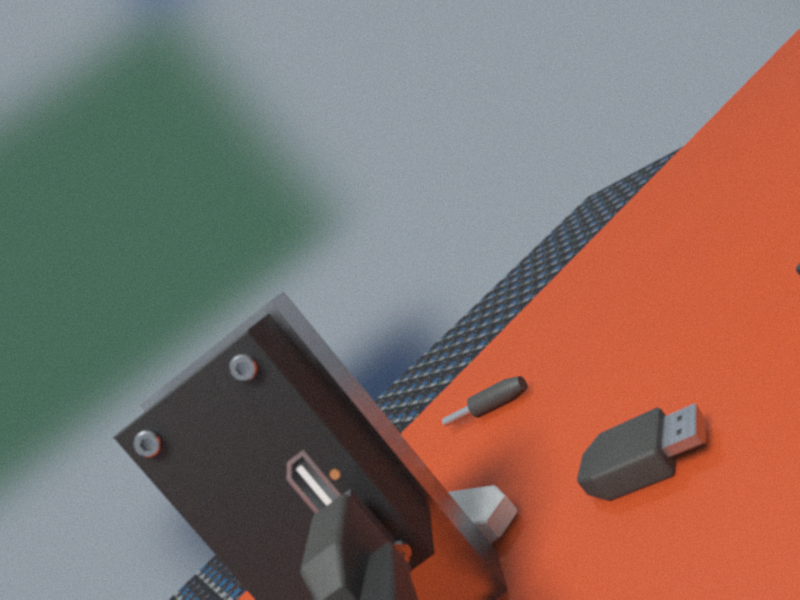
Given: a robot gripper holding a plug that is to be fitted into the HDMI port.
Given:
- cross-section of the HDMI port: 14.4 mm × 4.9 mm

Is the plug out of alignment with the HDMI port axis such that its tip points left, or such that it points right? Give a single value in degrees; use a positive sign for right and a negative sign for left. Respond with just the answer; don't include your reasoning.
-1
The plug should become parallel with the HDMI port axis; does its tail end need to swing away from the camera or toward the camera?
Toward
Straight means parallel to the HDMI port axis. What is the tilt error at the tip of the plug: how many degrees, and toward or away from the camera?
3° toward the camera
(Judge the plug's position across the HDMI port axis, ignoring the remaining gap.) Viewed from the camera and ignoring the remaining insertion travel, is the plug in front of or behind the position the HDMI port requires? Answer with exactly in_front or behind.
behind
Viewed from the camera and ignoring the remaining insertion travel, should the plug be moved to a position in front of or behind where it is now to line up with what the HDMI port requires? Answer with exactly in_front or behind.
in_front
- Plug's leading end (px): (364, 519)
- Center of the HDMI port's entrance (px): (315, 489)
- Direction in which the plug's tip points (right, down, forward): [-0.01, -0.18, 0.98]
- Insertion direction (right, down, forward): [0.00, -0.13, 0.99]
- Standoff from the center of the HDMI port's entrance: 3 mm
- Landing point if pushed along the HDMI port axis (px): (364, 513)
